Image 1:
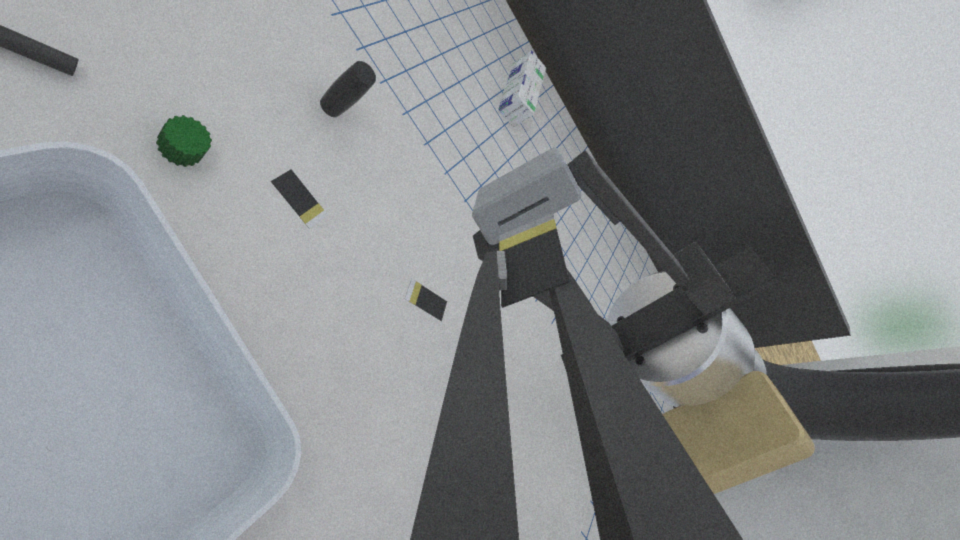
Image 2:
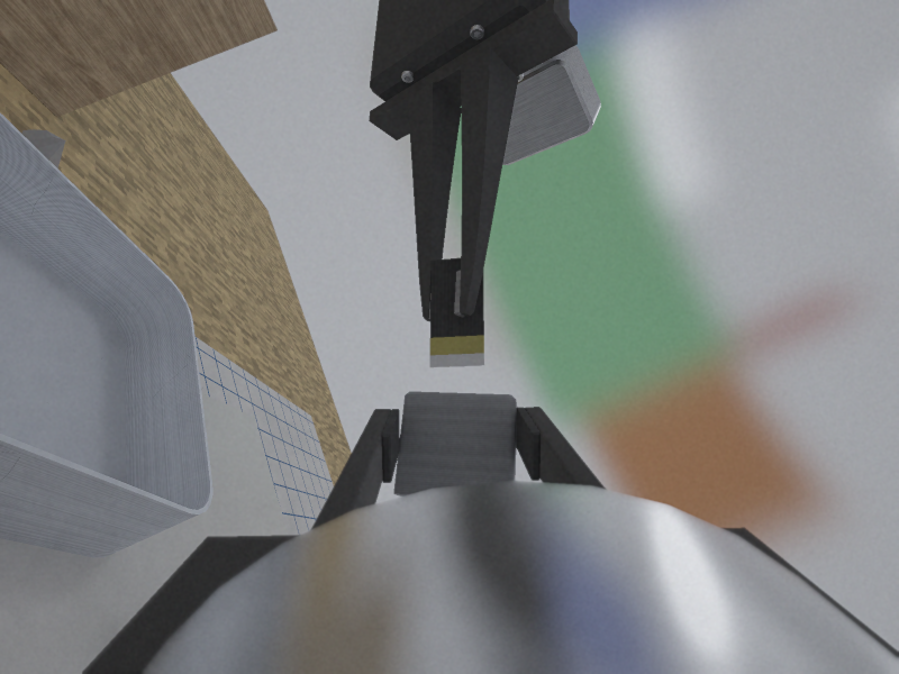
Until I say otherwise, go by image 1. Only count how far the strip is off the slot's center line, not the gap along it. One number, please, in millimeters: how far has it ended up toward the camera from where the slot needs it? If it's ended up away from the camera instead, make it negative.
-1.8 mm
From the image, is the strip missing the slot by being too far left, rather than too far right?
No
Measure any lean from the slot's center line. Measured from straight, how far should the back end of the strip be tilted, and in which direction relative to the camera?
9°, toward the camera
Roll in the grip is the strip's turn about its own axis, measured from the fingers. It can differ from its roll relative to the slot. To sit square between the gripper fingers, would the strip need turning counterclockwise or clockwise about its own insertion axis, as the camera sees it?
Clockwise
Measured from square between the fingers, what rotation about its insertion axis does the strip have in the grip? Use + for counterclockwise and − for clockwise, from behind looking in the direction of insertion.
26°
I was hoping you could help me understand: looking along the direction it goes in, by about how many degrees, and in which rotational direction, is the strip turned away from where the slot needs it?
4° clockwise
